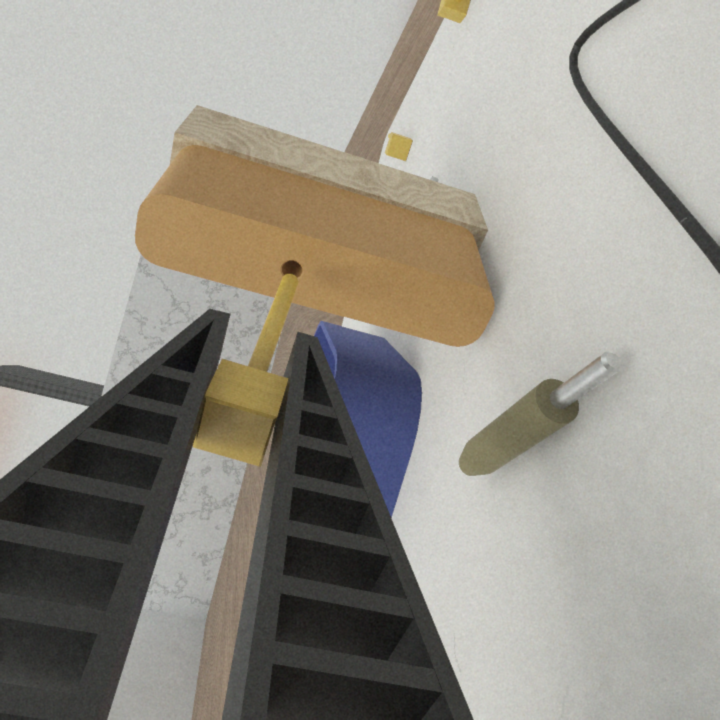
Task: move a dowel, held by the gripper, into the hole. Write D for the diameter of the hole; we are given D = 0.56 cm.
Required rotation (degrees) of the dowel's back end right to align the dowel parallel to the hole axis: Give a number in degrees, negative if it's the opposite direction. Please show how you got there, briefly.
Tip at (290, 280)
50 mm back along its center line: (246, 399)
If it were straight, that would be at (265, 405)
The difference has a component of 20.3 px left
At about 5.2 px/mm, that's 20.3 / 5.2 = 3.9 mm
Its back end leans asin(3.9 / 50) = 4° that way, so its tip points right
Answer: 4

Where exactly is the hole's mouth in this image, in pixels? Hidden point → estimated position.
(292, 270)

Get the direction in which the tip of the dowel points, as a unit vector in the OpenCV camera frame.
[0.07, -0.55, 0.83]

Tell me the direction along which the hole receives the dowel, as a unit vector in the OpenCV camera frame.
[0.00, -0.58, 0.82]

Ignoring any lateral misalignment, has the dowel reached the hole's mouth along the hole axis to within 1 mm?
No

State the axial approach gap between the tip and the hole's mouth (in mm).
7.0 mm

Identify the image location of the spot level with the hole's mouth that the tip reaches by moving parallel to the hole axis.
(292, 267)
